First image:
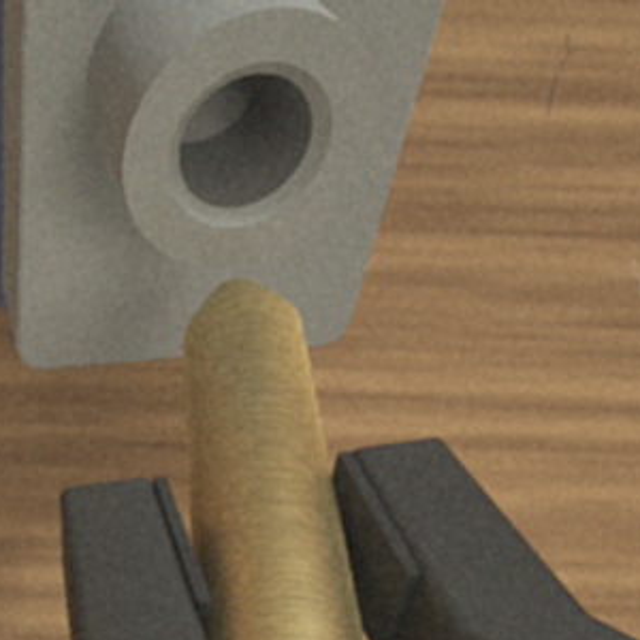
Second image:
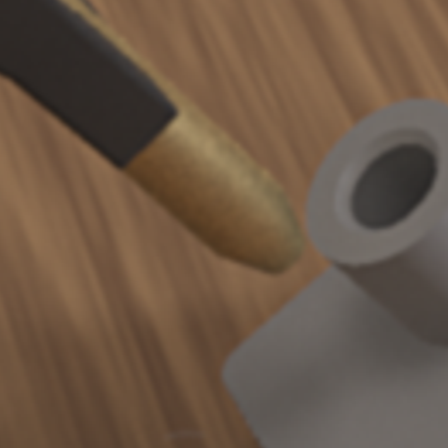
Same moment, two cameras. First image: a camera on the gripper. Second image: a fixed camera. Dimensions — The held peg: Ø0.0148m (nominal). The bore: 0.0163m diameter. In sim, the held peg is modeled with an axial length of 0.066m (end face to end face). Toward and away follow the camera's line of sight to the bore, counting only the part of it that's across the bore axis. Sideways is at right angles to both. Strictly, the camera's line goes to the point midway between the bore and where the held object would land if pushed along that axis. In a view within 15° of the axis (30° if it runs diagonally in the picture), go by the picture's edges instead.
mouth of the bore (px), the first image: (249, 149)
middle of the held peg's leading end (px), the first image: (237, 304)
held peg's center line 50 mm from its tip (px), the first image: (268, 569)
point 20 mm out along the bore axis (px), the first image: (302, 224)
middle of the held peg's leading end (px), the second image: (286, 255)
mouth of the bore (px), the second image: (387, 180)
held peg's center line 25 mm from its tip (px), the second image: (176, 155)
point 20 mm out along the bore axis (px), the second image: (313, 110)
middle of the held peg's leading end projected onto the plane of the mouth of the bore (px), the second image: (298, 265)
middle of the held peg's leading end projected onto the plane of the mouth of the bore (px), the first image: (231, 292)
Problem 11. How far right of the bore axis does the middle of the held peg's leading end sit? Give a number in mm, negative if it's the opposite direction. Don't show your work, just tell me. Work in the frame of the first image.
-10.6
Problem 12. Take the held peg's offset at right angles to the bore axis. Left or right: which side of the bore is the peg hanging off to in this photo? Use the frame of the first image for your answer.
left
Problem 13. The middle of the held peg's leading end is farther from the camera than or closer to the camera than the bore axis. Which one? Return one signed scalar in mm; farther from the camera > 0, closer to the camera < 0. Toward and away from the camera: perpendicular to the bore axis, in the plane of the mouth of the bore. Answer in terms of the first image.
16.2
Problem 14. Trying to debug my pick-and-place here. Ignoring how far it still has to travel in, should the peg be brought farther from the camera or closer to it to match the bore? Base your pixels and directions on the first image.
Closer
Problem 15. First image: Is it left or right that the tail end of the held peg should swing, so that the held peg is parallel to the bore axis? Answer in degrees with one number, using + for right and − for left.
10.3
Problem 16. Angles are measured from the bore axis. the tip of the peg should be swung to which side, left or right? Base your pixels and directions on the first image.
left
